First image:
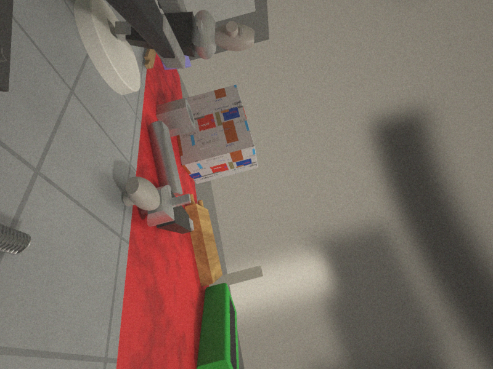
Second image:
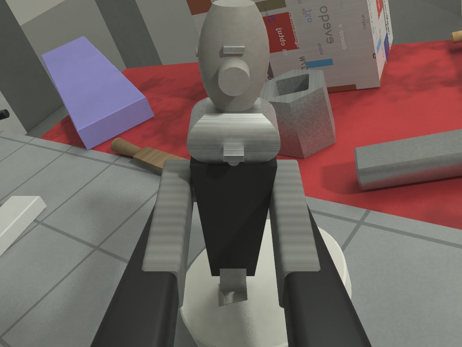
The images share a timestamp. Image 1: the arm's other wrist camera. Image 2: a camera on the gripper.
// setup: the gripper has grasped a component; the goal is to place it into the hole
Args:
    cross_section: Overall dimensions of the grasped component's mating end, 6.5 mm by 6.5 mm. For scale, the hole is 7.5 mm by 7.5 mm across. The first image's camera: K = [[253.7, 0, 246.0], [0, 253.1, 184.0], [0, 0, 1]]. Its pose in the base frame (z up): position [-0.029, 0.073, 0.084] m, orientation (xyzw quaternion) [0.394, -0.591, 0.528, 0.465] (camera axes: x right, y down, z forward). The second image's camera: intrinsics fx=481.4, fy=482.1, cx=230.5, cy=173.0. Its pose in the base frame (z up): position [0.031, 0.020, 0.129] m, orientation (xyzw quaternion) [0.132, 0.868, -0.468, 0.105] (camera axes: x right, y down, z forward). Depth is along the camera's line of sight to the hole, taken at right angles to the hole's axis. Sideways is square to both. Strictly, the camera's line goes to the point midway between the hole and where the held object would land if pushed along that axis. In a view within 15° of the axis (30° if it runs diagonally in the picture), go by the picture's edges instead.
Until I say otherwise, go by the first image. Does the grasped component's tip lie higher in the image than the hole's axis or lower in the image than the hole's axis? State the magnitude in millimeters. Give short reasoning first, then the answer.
Tip at (118, 31), hole at (112, 29)
Gap along the axis ≈ 2.0 mm
Pushed straight in, it lands at (114, 32)
Its miss has a component of 3.2 px toward the bottom of the picture
Scale that way ≈ 2.41 px/mm
Offset = 3.2 / 2.41 = 1.3 mm
Answer: Lower, 1.3 mm
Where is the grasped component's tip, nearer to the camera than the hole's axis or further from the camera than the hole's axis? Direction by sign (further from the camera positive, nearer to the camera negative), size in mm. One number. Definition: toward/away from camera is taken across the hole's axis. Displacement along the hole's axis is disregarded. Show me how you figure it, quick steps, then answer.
The first image: tip at (118, 31), hole at (112, 29)
The second image: tip at (232, 282), hole at (232, 291)
Let g be the gap along the axis, d the offset away from the first image's camera, and s the offset downward in the first image
s ≈ 1.3 mm
In the first image it looks 2.1 mm out along the axis: 0.96 g + 0.28 d = 2.1
In the second image it looks 2.0 mm out along the axis: 0.7 g + 0.68 d + 0.21 s = 2.0
Solving: g = 2.1 mm, d = 0.4 mm
Answer: 0.4
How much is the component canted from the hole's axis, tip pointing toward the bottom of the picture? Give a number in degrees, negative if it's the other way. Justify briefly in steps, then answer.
Tip at (118, 31)
50 mm back along its center line: (214, 36)
If it were straight, that would be at (210, 6)
The difference has a component of 29.1 px toward the bottom of the picture
At about 2.3 px/mm, that's 29.1 / 2.3 = 12.7 mm
Its back end leans asin(12.7 / 50) = 15° that way, so its tip points toward the top of the picture
Answer: -15
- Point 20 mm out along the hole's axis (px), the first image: (150, 19)
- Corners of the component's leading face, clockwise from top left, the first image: (115, 21), (121, 29), (120, 41), (114, 33)
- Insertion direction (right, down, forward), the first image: [-0.97, 0.26, 0.01]
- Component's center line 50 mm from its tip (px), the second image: (233, 108)
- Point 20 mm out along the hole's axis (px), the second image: (206, 237)
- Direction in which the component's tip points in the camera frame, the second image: [0.00, 0.83, 0.56]
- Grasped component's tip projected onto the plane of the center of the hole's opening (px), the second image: (235, 287)
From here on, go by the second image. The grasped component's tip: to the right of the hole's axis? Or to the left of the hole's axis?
Right
